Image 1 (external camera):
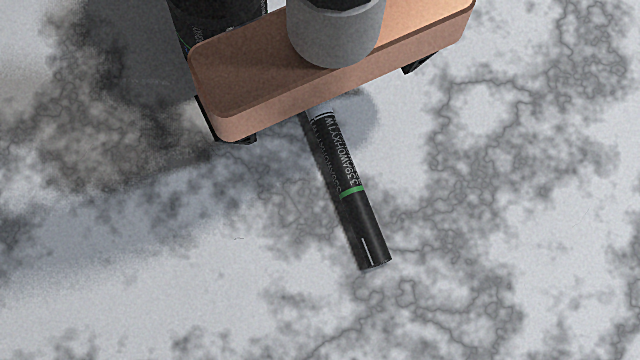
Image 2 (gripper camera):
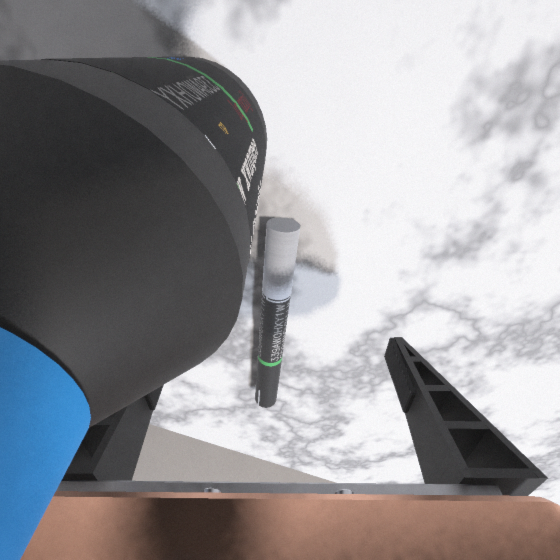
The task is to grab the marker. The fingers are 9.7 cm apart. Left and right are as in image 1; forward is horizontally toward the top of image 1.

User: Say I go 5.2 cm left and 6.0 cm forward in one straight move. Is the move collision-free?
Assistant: No.
